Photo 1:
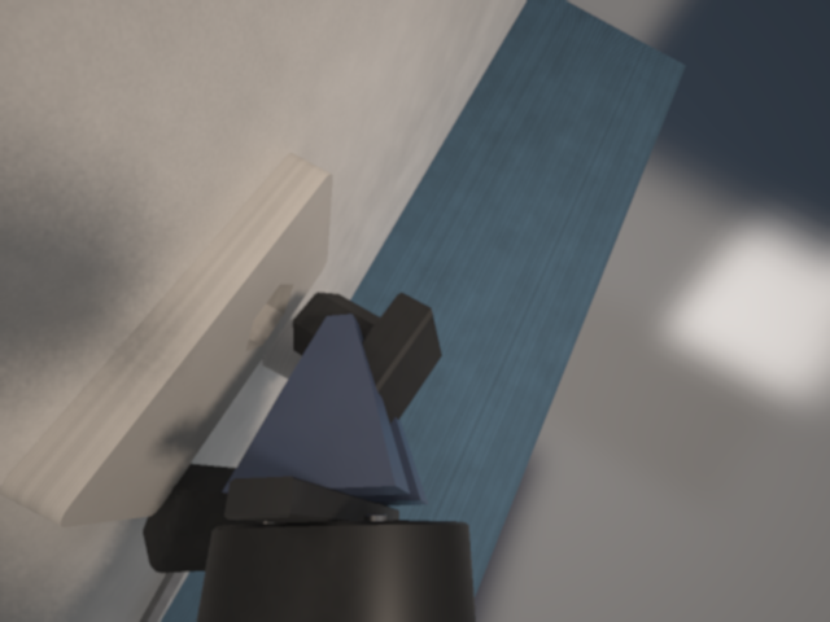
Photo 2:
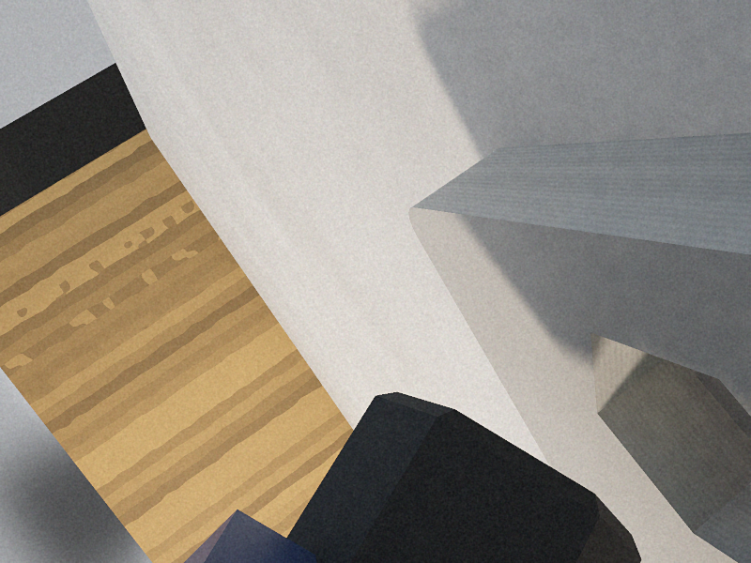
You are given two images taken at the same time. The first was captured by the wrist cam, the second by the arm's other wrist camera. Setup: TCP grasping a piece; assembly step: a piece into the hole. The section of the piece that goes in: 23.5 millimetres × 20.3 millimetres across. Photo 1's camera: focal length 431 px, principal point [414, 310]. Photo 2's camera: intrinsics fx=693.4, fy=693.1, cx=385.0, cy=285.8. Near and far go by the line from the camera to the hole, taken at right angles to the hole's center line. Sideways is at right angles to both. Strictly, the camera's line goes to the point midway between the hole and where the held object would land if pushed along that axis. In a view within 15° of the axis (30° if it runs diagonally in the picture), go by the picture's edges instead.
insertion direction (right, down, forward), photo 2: [0.80, -0.56, 0.19]
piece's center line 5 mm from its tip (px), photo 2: [477, 517]
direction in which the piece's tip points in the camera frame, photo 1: [-0.82, -0.45, 0.36]

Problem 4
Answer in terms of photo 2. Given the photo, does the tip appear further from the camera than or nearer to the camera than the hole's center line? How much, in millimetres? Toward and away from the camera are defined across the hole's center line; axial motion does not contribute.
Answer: further, 2 mm

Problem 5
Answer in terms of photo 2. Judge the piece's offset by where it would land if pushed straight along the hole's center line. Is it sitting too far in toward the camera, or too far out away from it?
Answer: Too far out away from it
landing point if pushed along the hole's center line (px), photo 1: [285, 304]
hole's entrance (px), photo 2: [703, 470]
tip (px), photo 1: [313, 319]

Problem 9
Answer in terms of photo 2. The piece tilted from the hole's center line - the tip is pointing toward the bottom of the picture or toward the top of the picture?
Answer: up

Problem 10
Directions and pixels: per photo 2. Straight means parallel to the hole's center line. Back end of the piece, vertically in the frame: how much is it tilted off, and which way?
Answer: 21°, down

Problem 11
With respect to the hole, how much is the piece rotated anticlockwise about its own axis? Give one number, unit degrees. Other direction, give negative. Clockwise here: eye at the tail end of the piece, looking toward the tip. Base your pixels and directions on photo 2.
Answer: +6
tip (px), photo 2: [509, 460]
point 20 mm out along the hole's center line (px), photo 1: [328, 347]
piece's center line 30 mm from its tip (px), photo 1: [387, 365]
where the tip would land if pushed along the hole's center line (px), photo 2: [608, 381]
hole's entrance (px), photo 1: [270, 316]

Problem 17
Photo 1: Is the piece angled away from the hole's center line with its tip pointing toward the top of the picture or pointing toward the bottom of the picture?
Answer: up

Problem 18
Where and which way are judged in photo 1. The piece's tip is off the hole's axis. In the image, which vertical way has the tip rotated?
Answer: Up
